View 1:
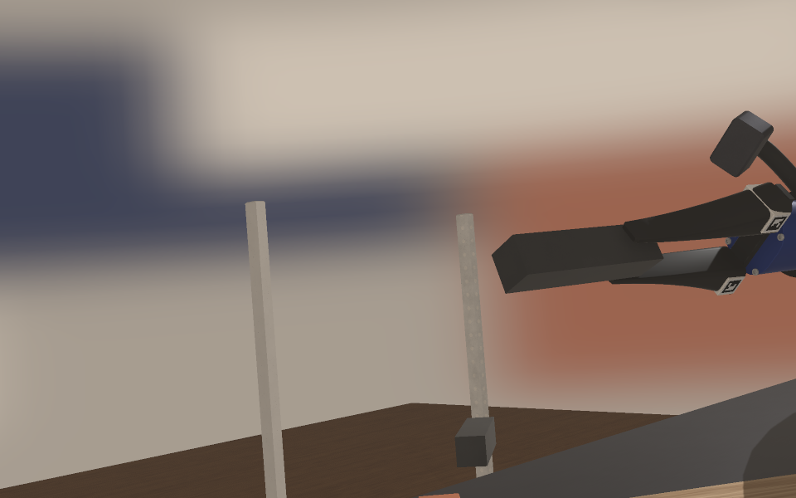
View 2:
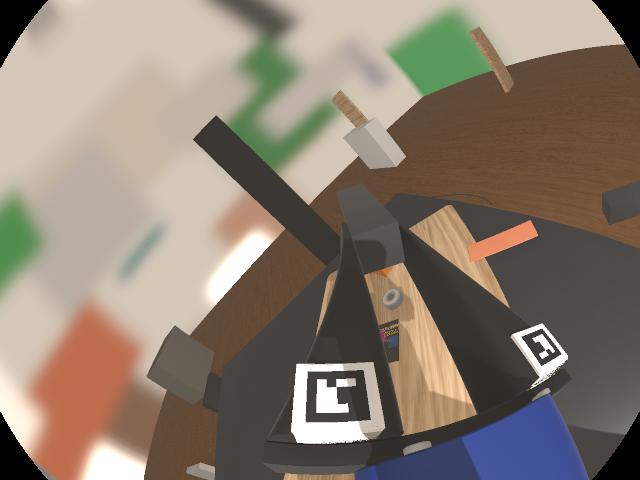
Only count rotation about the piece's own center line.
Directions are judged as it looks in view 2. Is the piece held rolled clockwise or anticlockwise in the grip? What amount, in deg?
Anticlockwise, 19 degrees
